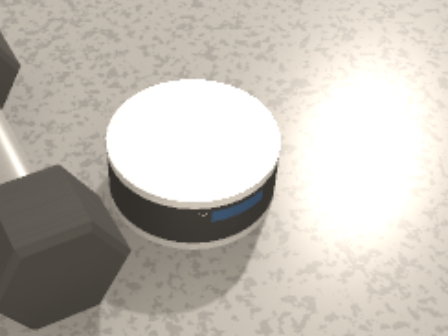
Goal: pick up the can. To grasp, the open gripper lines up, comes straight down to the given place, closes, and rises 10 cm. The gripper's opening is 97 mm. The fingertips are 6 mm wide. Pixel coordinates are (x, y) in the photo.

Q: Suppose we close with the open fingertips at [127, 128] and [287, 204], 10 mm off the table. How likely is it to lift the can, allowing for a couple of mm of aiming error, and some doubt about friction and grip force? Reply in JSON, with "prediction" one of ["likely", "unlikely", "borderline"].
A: {"prediction": "likely"}
